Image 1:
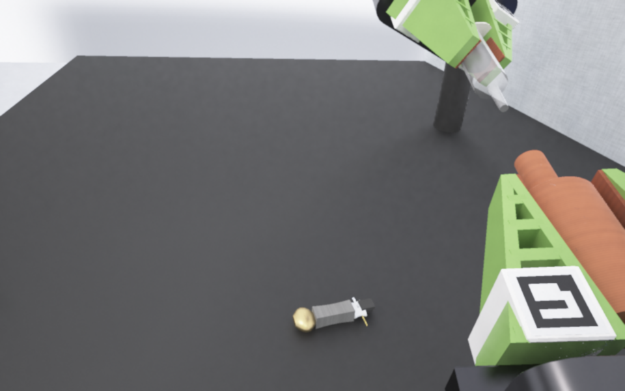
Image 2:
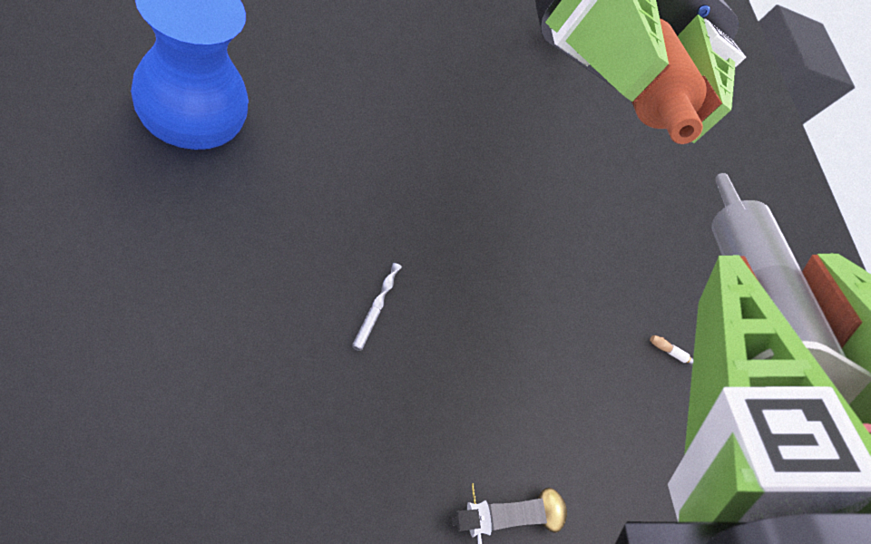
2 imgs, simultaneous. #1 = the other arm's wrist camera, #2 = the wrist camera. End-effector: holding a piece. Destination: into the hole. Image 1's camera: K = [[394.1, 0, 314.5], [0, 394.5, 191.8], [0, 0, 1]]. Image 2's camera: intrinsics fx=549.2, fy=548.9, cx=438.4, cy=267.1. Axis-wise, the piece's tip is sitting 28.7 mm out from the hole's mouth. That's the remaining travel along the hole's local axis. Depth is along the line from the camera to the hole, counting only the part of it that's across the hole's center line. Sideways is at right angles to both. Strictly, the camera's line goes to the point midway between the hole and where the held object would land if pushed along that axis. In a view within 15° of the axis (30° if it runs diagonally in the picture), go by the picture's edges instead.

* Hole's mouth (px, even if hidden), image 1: (528, 160)
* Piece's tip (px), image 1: (504, 108)
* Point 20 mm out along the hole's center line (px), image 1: (509, 126)
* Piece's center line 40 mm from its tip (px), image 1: (478, 62)
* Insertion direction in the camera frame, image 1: [0.00, 0.72, -0.70]
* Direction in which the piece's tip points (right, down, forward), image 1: [-0.04, 0.70, -0.72]
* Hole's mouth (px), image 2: (686, 131)
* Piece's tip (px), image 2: (721, 177)
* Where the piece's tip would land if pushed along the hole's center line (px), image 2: (693, 125)
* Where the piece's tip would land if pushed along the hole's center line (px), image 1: (531, 154)
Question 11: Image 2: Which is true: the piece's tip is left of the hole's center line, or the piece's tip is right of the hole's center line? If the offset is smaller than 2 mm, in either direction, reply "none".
Right
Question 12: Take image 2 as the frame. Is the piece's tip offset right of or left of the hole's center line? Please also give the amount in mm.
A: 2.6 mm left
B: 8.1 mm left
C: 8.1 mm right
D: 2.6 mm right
D
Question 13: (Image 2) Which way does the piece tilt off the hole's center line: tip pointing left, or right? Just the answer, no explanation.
Right
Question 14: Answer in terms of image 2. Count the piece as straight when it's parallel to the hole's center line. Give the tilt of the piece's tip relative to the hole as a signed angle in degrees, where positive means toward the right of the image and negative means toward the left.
+2°
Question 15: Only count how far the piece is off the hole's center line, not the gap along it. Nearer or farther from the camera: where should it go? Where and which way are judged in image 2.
farther
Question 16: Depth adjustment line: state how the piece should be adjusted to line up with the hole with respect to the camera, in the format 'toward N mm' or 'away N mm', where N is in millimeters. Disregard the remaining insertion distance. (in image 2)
away 1.0 mm
